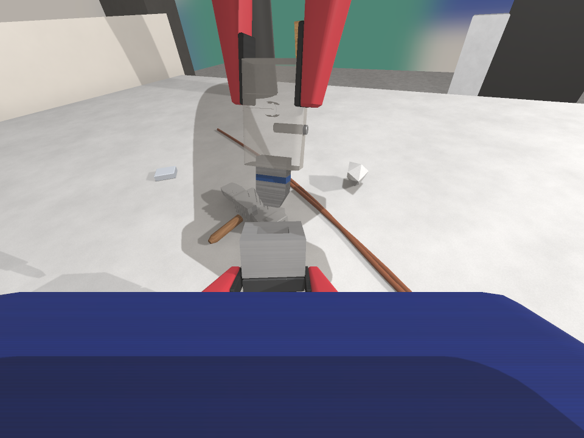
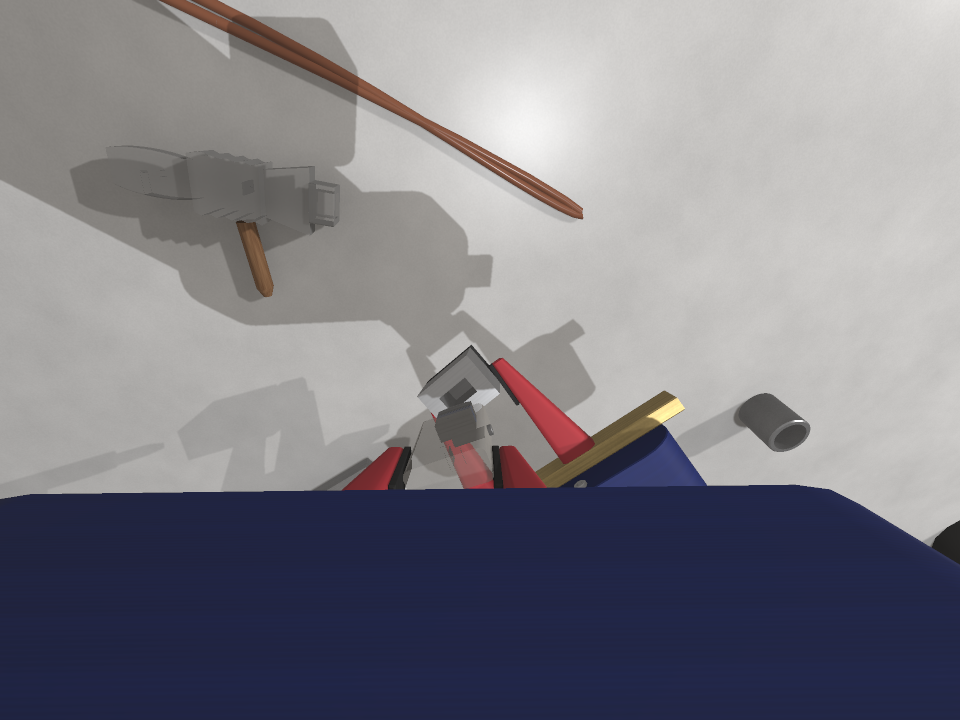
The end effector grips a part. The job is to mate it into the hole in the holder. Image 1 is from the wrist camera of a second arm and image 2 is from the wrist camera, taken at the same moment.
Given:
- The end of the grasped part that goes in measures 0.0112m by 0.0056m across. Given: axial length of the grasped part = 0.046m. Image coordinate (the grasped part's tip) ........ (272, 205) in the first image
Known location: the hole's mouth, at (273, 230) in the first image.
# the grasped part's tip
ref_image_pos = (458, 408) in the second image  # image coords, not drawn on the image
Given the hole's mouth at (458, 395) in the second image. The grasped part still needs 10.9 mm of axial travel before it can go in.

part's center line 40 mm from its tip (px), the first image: (275, 84)
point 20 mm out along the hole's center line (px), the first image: (272, 180)
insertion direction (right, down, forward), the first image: [-0.01, 0.94, 0.35]
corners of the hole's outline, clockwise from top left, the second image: (439, 398), (464, 377), (477, 391), (451, 412)
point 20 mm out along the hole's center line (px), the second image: (451, 413)
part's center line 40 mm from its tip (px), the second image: (450, 463)
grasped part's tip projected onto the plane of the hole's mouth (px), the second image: (461, 399)
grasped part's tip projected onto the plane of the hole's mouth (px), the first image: (273, 232)
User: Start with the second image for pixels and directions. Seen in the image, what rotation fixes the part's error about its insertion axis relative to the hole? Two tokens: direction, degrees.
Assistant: anticlockwise 20.9
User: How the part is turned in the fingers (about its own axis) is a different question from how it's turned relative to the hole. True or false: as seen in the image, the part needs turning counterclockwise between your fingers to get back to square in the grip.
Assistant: False
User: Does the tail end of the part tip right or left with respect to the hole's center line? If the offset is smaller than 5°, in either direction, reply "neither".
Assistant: neither
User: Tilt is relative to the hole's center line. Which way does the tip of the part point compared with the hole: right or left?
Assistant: Left
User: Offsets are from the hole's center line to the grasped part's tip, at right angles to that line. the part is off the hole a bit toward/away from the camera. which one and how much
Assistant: away, 0.9 mm
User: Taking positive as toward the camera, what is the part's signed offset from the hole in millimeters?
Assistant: -0.9 mm
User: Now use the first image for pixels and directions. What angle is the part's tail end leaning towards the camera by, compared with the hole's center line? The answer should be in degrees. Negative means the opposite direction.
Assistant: 2.6
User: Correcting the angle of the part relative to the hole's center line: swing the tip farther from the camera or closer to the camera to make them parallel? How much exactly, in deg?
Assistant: closer, 2.6°
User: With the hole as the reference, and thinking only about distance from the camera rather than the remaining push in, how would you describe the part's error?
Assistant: Closer to the camera than the target
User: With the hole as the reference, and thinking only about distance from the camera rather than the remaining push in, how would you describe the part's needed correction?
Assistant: Further from the camera
